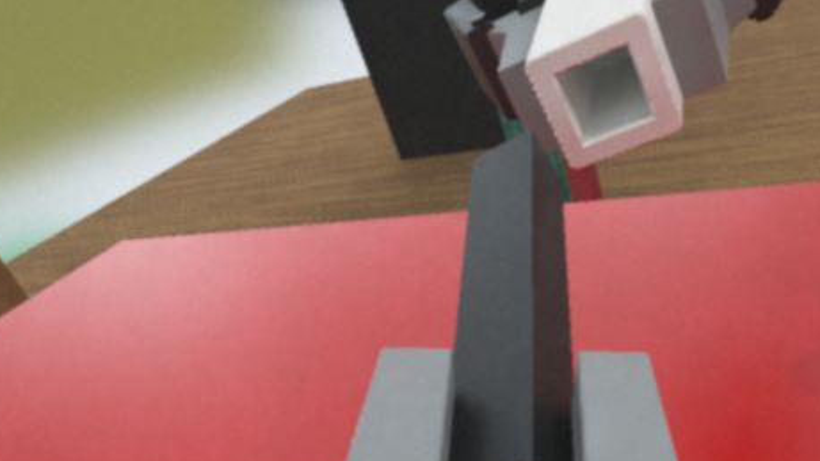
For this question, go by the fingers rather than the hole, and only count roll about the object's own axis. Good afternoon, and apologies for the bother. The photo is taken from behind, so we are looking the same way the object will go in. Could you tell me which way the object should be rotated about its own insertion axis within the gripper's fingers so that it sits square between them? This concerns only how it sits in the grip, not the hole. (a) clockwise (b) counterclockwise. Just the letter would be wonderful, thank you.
a
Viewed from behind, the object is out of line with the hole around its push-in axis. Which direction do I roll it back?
Clockwise
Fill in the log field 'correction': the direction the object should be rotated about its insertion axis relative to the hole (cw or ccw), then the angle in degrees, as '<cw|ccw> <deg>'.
cw 3
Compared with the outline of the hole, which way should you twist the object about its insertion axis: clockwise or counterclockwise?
Twist it clockwise.
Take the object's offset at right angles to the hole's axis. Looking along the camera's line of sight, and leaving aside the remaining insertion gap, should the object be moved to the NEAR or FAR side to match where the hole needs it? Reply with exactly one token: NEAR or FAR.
NEAR
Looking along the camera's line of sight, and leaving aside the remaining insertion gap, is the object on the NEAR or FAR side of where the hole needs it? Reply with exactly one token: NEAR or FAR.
FAR
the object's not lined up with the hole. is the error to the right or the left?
to the left
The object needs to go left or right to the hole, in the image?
Right
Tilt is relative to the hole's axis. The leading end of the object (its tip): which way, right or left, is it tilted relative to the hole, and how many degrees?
Left, 7°
